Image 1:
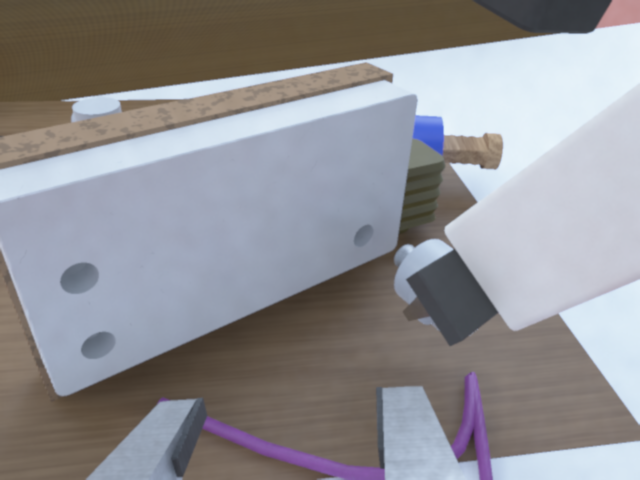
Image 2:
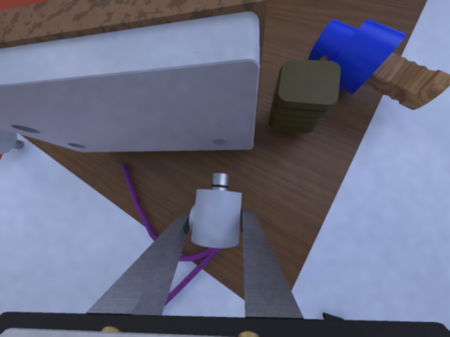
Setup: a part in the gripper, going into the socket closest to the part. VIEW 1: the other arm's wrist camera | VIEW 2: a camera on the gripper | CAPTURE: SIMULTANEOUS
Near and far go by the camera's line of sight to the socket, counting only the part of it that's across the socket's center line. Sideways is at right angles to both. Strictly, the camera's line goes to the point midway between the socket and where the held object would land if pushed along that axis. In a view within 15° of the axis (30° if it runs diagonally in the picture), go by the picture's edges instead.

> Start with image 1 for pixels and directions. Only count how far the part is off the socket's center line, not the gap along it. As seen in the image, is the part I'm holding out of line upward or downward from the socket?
upward
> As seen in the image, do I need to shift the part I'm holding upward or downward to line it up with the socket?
downward
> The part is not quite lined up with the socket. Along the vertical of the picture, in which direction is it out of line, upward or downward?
Upward
